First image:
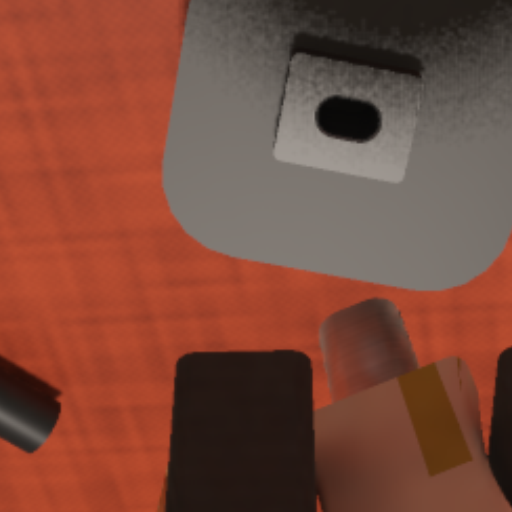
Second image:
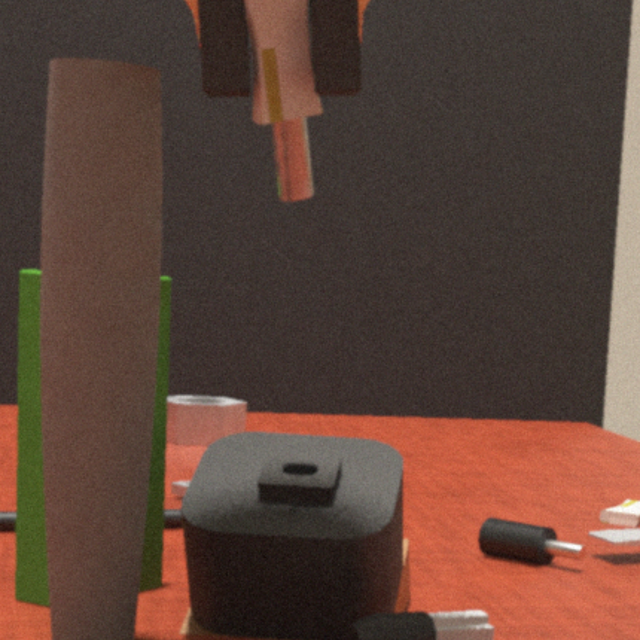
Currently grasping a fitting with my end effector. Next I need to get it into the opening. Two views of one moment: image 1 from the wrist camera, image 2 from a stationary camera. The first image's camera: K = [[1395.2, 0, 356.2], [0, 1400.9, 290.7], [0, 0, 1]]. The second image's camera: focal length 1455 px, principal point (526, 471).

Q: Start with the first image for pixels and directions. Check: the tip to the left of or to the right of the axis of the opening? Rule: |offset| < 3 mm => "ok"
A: ok
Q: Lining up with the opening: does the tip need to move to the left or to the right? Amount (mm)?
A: right, 1.7 mm
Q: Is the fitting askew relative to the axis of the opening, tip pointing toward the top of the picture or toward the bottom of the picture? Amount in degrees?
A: up, 1 deg
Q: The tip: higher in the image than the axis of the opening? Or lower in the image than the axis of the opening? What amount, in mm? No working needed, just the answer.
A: lower, 4.1 mm
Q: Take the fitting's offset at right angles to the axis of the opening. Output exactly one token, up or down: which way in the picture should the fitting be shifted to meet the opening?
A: up
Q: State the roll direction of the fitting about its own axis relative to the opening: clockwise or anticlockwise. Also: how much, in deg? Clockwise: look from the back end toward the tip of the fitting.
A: anticlockwise, 33 deg
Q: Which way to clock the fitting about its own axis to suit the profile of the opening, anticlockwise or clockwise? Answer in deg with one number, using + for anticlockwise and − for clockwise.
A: -33
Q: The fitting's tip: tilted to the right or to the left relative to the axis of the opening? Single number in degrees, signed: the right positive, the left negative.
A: -4
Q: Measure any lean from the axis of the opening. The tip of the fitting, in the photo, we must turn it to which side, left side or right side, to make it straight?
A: right
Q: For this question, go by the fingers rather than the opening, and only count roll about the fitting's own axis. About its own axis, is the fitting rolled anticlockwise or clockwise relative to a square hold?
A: anticlockwise
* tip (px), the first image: (359, 326)
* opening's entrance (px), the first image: (348, 119)
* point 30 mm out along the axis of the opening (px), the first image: (358, 173)
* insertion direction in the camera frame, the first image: [-0.04, -0.33, 0.94]
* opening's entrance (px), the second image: (300, 468)
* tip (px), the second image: (296, 196)
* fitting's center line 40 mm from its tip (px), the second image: (277, 17)
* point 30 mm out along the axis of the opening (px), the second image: (295, 362)
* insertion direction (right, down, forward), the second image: [-0.05, 0.84, 0.53]
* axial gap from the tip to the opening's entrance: 70.2 mm
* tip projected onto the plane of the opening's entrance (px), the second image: (306, 459)
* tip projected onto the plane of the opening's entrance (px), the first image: (336, 148)
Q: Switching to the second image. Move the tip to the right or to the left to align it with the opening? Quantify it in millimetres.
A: left, 1.7 mm
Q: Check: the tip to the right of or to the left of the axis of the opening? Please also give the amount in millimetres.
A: right, 1.7 mm
